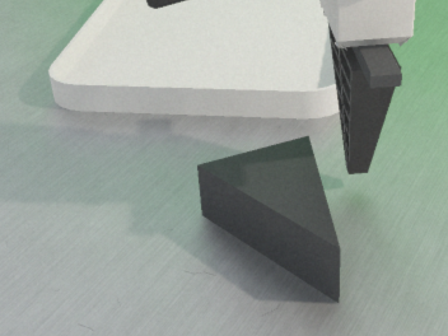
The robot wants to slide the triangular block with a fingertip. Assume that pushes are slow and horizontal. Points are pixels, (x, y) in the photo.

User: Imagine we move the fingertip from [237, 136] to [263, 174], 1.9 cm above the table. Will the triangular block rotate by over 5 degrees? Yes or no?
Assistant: No
